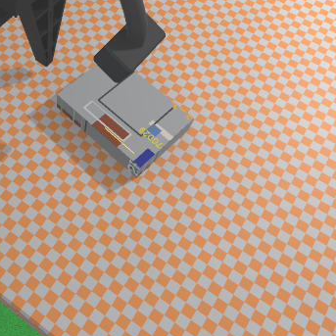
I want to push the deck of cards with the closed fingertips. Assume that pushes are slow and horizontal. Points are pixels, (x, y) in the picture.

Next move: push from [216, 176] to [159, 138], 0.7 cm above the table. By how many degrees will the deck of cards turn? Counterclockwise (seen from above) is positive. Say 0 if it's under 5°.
0
